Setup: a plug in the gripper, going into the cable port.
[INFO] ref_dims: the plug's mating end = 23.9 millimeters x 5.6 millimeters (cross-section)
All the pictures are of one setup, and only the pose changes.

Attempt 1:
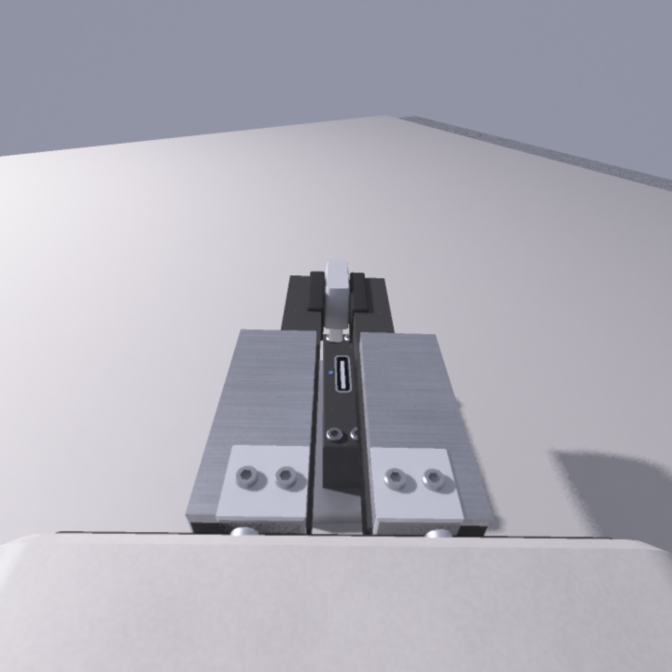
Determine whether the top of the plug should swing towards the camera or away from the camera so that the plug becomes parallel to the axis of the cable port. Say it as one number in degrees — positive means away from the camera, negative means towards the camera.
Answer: 0
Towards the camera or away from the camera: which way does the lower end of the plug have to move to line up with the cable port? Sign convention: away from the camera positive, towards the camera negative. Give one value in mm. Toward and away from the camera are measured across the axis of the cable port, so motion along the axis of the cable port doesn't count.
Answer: +6.0
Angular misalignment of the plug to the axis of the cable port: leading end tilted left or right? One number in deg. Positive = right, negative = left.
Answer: -1
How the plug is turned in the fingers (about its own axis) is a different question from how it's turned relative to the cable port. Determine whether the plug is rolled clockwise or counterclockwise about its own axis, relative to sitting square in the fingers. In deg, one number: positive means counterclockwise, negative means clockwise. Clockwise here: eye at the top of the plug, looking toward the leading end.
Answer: 0
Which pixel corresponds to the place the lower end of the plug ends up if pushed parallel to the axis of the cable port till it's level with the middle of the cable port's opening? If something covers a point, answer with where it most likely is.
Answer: (333, 381)
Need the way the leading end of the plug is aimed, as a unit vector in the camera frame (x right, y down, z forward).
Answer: [-0.04, 0.79, 0.61]

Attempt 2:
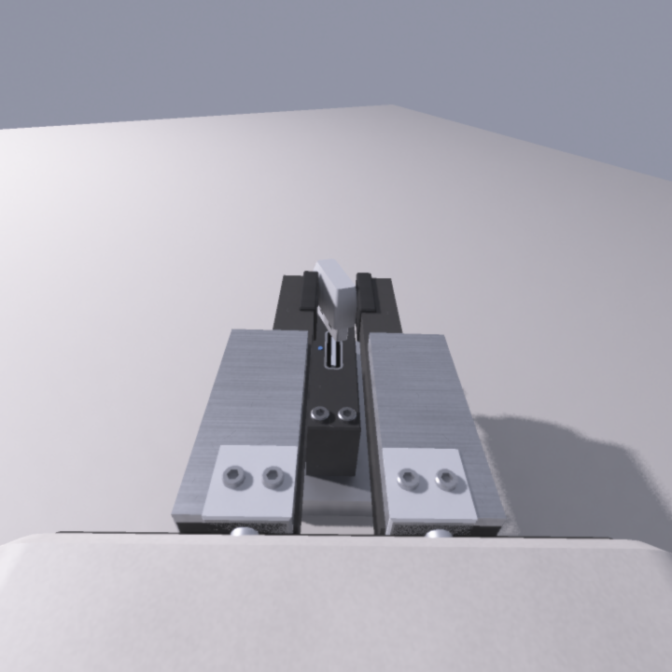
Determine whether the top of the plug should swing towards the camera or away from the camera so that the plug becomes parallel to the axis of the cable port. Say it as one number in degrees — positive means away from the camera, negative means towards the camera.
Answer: 0
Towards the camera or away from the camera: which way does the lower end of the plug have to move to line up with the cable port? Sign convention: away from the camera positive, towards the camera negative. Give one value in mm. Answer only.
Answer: -2.7
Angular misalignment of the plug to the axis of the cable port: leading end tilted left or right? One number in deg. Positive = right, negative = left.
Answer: -2
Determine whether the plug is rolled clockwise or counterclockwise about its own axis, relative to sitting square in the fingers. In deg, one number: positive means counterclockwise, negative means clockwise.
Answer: +21
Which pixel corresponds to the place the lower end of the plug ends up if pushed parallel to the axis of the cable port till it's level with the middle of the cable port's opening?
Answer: (330, 344)
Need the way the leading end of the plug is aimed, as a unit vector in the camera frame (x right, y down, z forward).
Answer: [-0.08, 0.79, 0.61]
